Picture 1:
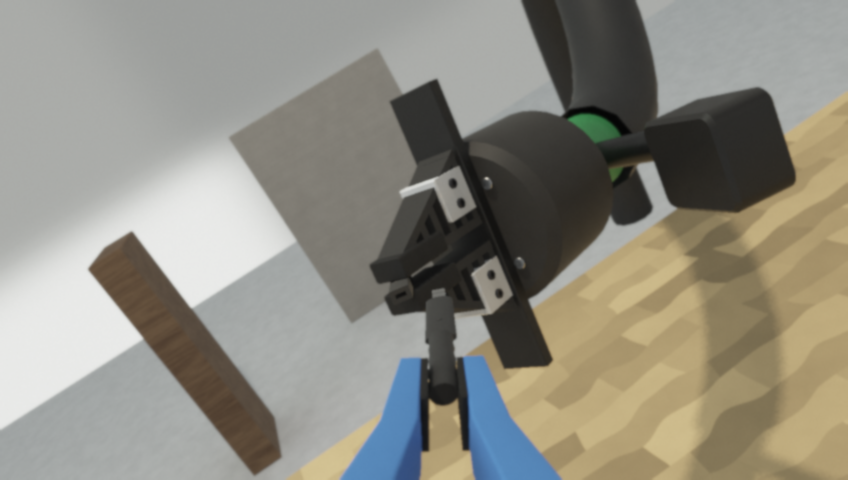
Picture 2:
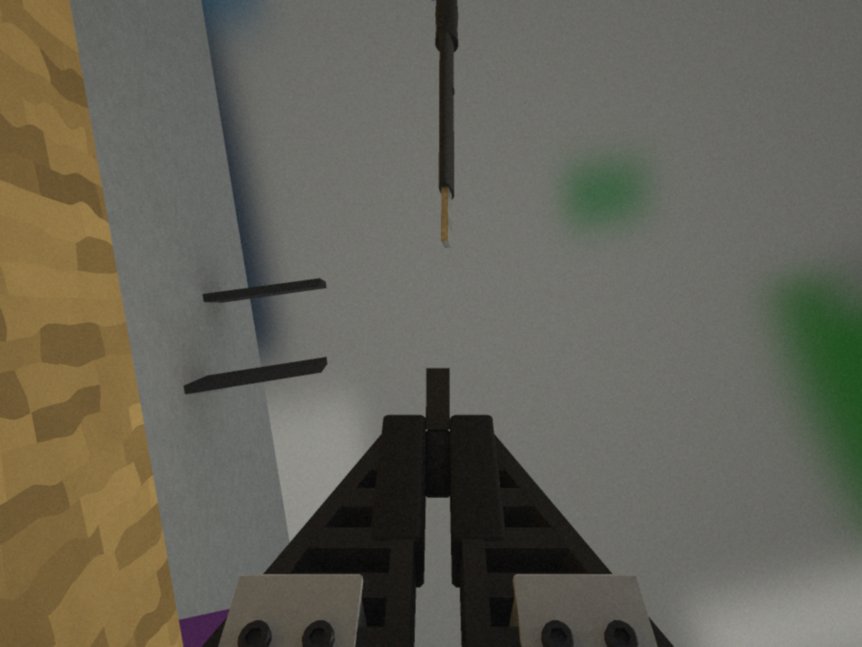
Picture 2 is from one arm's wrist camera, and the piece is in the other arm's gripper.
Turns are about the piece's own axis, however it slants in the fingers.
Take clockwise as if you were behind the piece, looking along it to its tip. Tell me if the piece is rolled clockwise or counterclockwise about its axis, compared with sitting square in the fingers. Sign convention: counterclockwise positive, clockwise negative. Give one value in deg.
8
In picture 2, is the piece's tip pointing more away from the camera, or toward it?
Toward
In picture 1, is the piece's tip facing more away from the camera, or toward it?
Away
